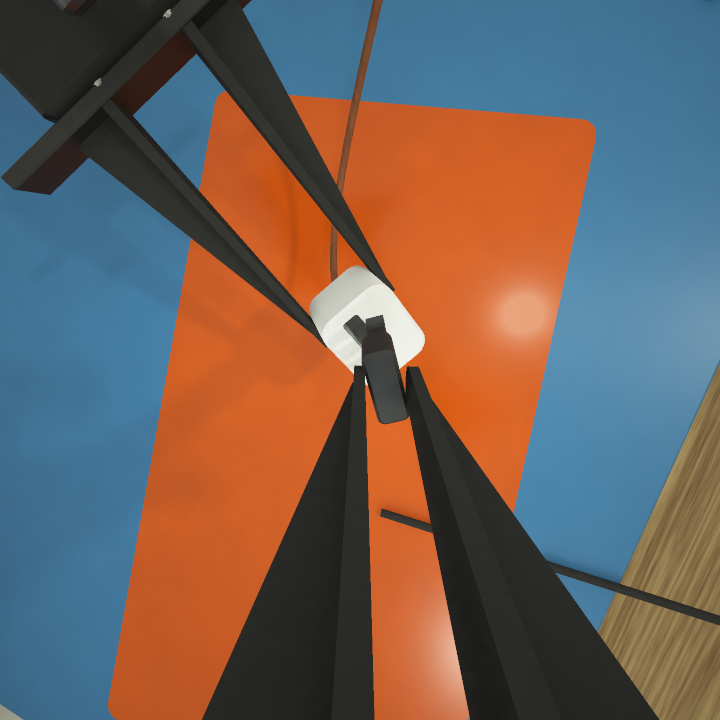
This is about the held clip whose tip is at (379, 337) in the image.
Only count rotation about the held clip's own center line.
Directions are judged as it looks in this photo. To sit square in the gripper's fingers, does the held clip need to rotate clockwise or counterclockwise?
clockwise

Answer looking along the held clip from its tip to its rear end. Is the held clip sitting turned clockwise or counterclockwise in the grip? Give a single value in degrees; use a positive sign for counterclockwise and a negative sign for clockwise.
-16

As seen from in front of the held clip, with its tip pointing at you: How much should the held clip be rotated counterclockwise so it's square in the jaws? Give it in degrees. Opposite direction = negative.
16

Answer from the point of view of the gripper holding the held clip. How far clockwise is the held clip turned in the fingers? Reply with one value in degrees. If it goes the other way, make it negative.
-16
